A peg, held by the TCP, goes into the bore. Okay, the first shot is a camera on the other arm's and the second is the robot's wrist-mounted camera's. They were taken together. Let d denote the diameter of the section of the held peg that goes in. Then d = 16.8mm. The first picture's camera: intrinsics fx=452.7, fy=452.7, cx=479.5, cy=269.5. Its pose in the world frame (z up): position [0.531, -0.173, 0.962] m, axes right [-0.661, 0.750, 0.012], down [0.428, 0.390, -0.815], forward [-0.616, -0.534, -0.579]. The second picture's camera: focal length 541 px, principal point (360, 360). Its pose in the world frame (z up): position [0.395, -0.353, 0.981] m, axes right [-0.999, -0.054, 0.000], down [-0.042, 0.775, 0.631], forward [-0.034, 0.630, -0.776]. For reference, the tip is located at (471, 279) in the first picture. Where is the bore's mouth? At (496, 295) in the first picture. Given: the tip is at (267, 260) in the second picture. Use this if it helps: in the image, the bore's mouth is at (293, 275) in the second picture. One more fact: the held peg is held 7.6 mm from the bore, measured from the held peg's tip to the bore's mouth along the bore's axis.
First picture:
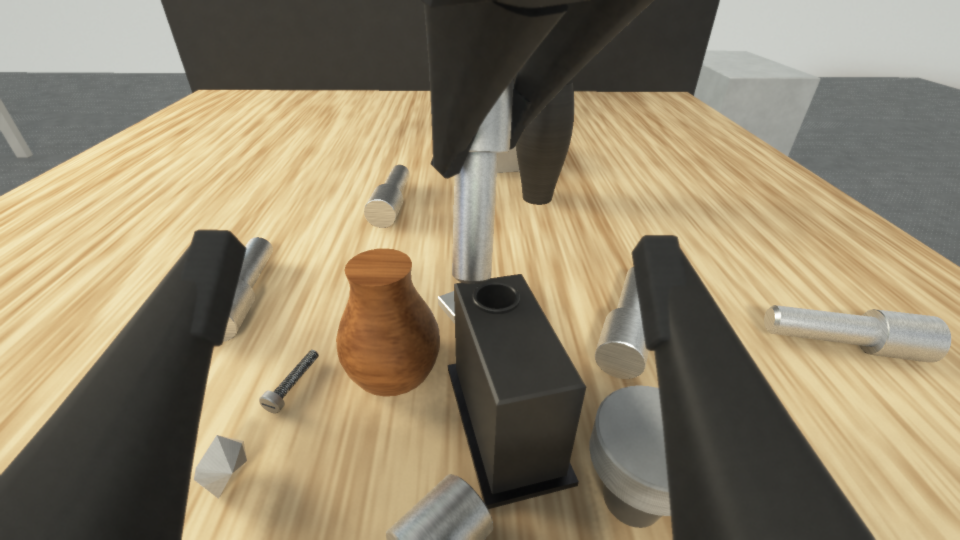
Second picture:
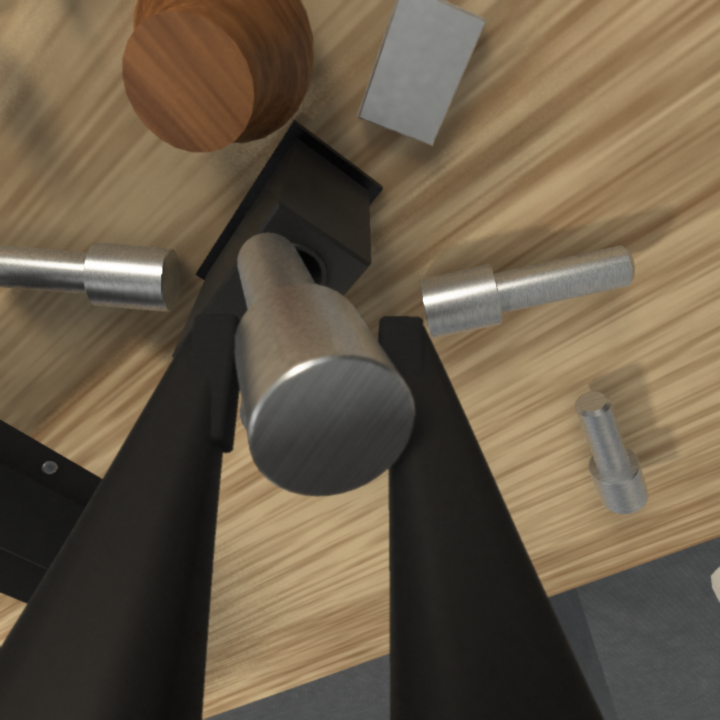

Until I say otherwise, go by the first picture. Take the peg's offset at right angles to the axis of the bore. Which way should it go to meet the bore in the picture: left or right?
Right
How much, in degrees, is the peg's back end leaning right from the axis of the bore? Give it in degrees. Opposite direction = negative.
1
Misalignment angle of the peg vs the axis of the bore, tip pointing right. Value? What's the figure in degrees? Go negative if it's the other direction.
-1
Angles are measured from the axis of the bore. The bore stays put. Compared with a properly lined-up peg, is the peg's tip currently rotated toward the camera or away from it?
The tip is rotated 18° toward the camera.
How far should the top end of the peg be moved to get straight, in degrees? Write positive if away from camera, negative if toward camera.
-18°
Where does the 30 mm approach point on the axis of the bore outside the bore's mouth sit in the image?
(498, 235)
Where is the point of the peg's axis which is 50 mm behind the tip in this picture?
(476, 158)
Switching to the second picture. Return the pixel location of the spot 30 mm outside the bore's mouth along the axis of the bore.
(282, 334)
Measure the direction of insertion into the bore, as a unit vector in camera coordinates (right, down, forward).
[0.00, -0.63, 0.78]
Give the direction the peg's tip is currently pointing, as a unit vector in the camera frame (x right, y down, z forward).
[-0.27, -0.47, 0.84]
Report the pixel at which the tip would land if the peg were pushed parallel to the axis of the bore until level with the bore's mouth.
(271, 247)
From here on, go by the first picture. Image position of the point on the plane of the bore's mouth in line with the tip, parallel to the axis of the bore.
(471, 293)
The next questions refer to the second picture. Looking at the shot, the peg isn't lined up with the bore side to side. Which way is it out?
Left
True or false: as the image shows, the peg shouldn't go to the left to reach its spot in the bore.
True
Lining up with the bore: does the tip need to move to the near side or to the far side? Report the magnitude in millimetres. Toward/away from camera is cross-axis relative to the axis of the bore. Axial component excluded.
Far side, 7.2 mm
